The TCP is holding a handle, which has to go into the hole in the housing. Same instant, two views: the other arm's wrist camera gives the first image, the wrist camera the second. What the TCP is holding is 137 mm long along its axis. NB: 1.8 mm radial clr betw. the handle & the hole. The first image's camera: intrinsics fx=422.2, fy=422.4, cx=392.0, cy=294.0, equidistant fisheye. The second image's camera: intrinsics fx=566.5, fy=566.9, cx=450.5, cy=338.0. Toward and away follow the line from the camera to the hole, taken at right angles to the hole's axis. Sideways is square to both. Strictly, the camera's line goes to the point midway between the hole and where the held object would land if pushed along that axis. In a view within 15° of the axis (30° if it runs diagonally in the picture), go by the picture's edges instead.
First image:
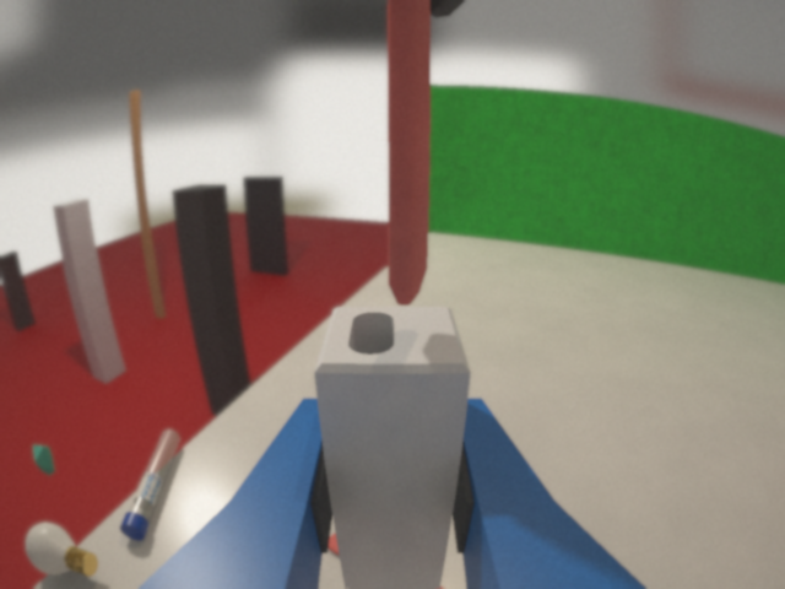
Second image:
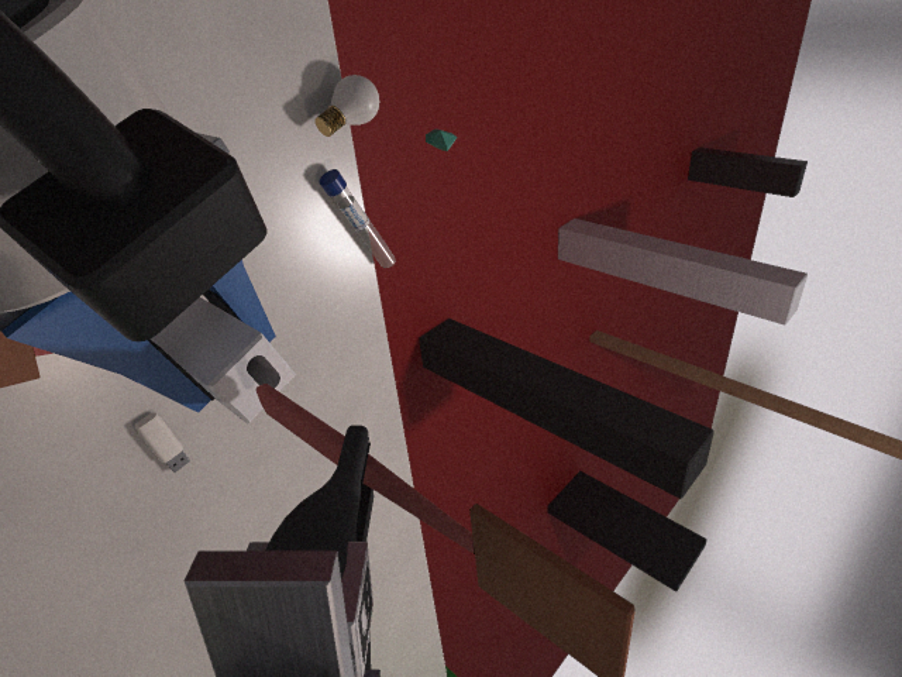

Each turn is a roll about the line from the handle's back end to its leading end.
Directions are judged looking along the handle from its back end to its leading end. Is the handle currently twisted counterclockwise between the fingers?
Yes

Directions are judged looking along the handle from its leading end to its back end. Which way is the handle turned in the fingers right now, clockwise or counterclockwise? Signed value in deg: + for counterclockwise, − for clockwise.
-8

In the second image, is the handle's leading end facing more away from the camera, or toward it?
Away
